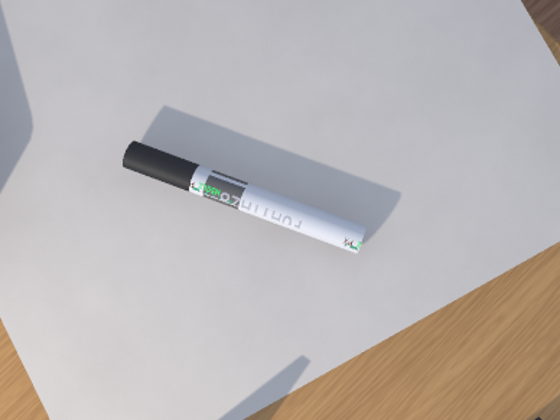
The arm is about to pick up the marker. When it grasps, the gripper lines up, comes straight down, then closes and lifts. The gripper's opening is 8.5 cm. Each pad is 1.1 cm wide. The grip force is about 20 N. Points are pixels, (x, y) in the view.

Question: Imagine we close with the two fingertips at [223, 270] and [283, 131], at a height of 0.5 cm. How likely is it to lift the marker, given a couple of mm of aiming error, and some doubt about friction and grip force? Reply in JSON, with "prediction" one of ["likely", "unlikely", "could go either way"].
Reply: {"prediction": "likely"}
